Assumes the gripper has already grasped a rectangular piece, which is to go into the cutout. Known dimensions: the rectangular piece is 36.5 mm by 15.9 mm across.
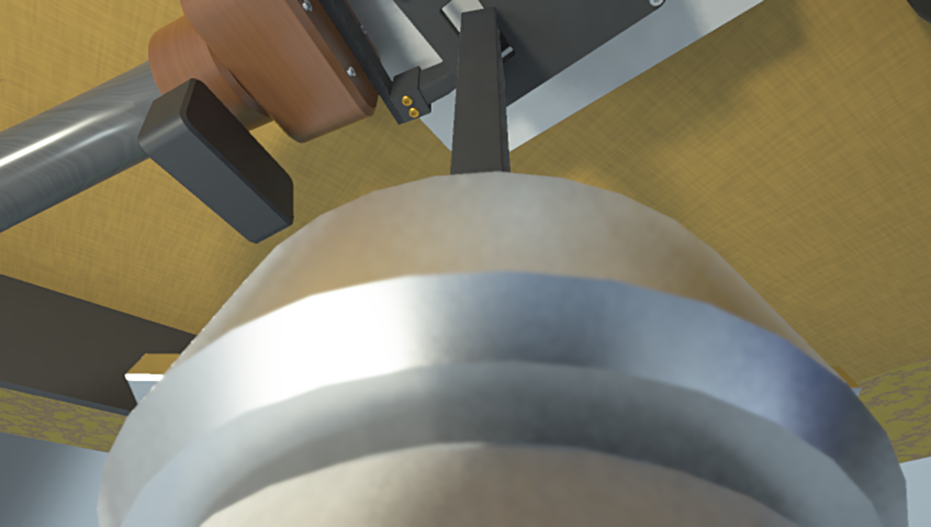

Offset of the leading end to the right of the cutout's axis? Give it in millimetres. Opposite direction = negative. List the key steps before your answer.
Leading end at (484, 48), cutout at (478, 33)
Gap along the axis ≈ 0.2 mm
Pushed straight in, it lands at (484, 48)
Its miss has a component of 5.5 px right
Scale that way ≈ 2.1 px/mm
Offset = 5.5 / 2.1 = 2.6 mm
So: 2.6
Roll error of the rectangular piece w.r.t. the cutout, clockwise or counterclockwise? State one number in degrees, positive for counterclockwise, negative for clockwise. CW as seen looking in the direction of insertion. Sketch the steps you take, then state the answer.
Across its leading end, its midline runs from (467, 51) to (500, 46)
Matched to the cutout, that would run from (470, 58) to (497, 38)
So it's rolled about 28° clockwise
So: -28
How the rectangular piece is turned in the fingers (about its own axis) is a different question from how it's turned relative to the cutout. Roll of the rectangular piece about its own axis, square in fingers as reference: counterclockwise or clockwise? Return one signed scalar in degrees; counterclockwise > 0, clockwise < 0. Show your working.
Across its leading end, its midline runs from (467, 51) to (500, 46)
Square in the fingers, that would run from (467, 48) to (500, 48)
So it's rolled about 10° counterclockwise
So: 10
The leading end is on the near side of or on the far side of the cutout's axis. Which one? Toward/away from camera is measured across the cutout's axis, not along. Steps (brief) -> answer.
Leading end at (484, 48), cutout at (478, 33)
Gap along the axis ≈ 0.2 mm
Pushed straight in, it lands at (484, 48)
Its miss has a component of 15.7 px to the far side
Scale that way ≈ 2.11 px/mm
Offset = 15.7 / 2.11 = 7.4 mm
So: far side
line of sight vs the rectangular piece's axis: 25°
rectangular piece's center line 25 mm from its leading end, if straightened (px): (484, 74)
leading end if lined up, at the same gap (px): (478, 33)
